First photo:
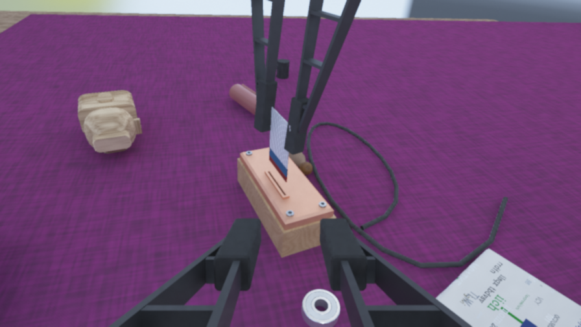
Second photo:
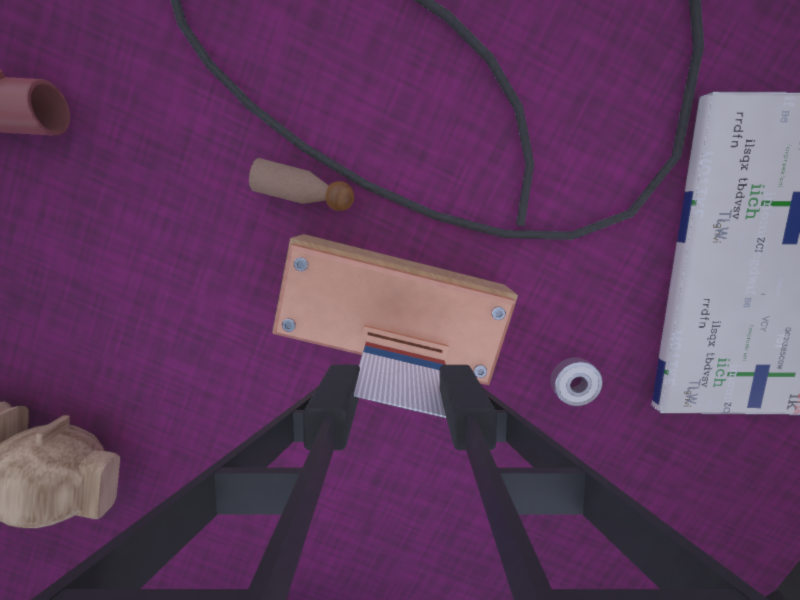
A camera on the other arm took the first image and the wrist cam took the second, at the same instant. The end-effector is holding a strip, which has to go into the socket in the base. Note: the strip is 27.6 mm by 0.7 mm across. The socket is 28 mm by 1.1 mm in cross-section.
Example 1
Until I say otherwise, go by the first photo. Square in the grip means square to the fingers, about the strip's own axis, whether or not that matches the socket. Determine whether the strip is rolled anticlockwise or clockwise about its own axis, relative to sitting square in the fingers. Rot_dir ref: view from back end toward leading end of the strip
clockwise
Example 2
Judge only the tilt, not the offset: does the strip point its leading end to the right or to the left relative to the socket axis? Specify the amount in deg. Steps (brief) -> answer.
Leading end at [277, 170]
30 mm back along its center line: [279, 129]
If it were straight, that would be at [279, 129]
The difference has a component of 0.0 px to the right
At about 1.65 px/mm, that's 0.0 / 1.65 = 0.0 mm
Its back end leans asin(0.0 / 30) = 0° that way
Answer: 0°
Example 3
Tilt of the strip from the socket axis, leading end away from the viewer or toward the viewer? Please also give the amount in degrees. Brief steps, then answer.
If it were straight, the strip would be seen about 55° from end-on
It's seen about 55° from end-on
Its back end leans 55 - 55 = 0°
Answer: 0°
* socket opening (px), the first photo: [276, 182]
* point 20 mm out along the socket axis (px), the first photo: [278, 157]
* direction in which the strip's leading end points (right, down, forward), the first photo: [-0.07, 0.83, 0.55]
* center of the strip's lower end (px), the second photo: [405, 351]
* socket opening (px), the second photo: [405, 342]
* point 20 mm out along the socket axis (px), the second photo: [405, 363]
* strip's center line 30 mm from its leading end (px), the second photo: [405, 390]
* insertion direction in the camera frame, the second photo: [0.01, -0.22, 0.98]
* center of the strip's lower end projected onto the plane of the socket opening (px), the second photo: [405, 342]
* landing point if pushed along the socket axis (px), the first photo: [276, 182]
